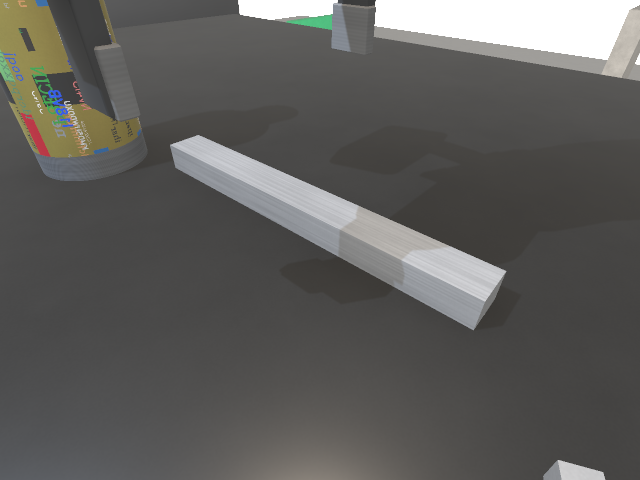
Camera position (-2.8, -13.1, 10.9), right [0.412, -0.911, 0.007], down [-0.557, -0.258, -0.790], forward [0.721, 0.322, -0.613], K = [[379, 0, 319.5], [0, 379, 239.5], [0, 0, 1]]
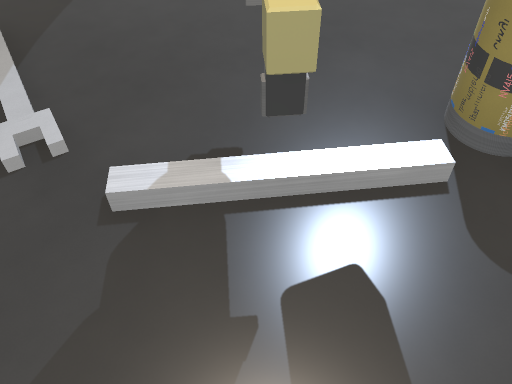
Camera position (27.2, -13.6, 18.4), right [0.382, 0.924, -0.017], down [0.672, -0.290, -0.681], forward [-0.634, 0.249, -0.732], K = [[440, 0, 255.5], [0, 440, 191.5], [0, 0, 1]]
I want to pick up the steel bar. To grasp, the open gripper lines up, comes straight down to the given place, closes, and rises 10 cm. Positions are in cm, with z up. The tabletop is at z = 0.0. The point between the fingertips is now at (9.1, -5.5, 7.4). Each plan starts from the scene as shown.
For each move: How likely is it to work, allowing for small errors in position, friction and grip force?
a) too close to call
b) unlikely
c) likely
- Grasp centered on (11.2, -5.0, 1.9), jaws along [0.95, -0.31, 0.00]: b
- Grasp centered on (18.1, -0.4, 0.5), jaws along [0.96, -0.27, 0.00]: b
